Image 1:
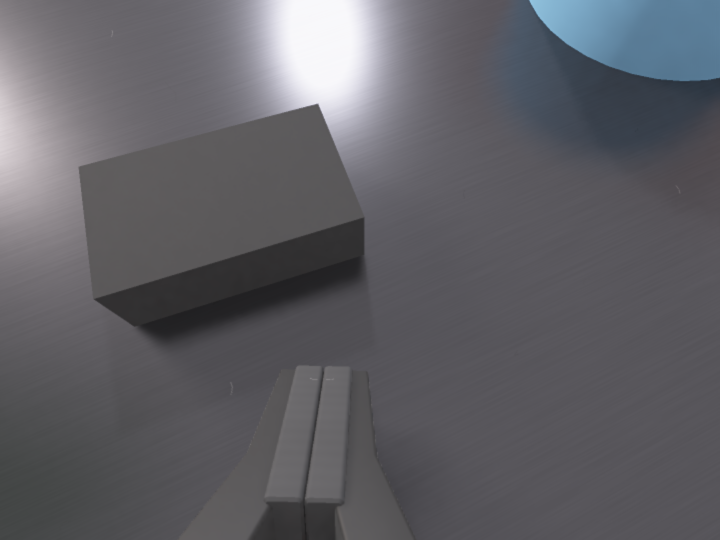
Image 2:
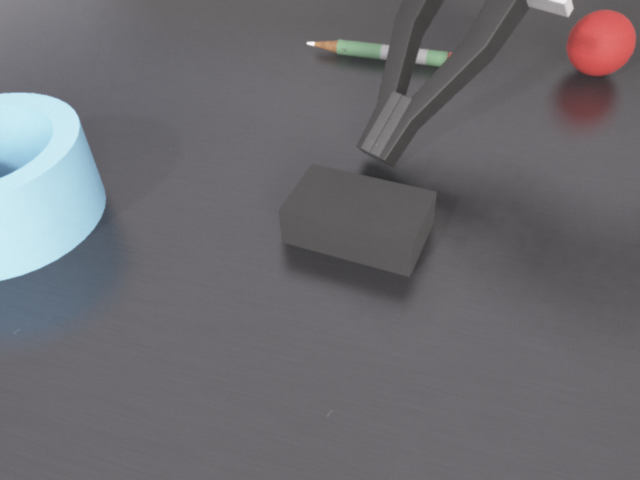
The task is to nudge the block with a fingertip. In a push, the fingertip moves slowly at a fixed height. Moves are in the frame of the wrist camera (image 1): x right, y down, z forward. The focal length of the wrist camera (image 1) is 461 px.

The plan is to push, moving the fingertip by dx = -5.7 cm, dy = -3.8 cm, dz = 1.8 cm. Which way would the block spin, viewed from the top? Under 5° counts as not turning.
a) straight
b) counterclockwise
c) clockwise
c
